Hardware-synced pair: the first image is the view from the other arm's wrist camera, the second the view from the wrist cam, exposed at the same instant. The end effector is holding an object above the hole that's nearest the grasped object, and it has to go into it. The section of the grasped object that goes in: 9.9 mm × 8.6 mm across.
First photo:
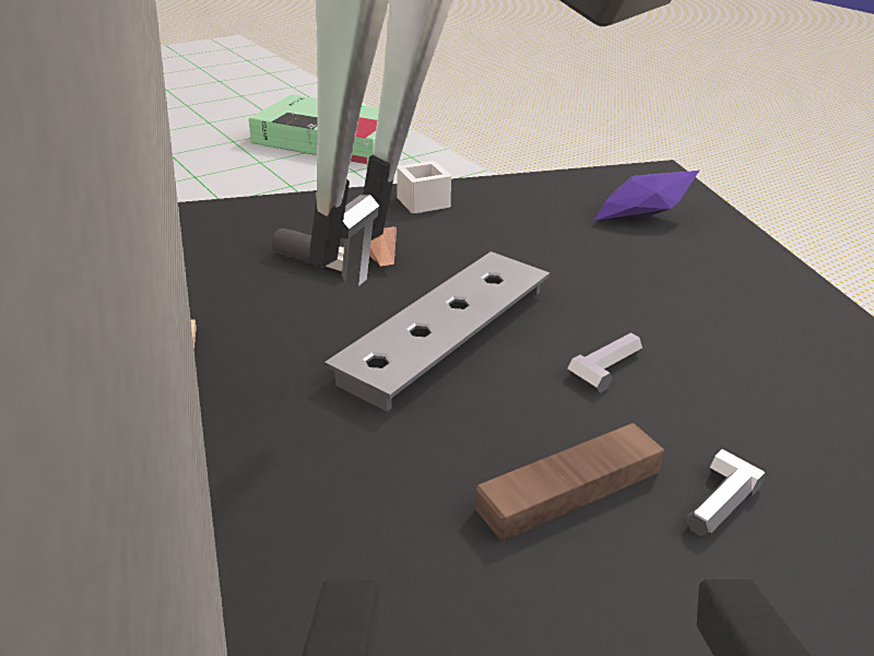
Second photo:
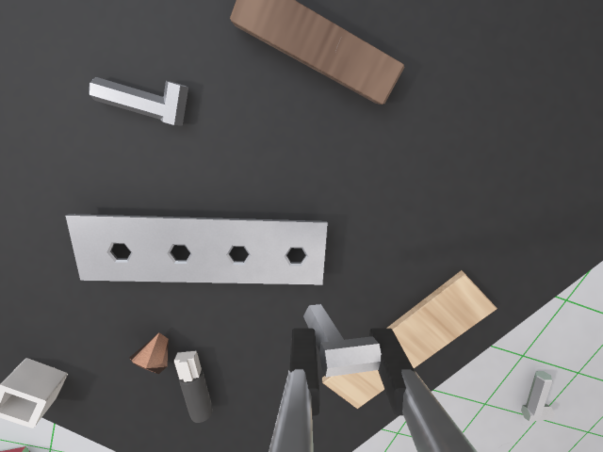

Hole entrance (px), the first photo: [377, 360]
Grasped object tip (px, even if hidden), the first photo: [354, 278]
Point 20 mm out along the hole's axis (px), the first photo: [376, 320]
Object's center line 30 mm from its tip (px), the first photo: [359, 220]
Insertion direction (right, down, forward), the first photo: [-0.02, 0.83, 0.55]
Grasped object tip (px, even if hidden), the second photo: [315, 314]
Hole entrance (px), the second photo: [296, 256]
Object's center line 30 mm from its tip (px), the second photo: [335, 350]
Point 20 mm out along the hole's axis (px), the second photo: [297, 276]
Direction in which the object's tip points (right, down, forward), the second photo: [-0.18, -0.13, 0.98]
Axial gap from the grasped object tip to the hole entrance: 41.2 mm
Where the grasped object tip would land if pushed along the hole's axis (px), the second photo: [308, 265]
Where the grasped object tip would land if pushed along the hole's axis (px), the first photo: [357, 363]

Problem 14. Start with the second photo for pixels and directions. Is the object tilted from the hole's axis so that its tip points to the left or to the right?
Left

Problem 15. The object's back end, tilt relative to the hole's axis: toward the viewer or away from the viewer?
Toward

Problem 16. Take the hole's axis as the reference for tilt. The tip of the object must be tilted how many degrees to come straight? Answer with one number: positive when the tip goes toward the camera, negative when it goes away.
+14°

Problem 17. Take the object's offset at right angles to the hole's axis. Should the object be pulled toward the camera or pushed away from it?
pulled

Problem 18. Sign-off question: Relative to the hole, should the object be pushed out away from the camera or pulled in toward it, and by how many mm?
In toward the camera, 5.9 mm
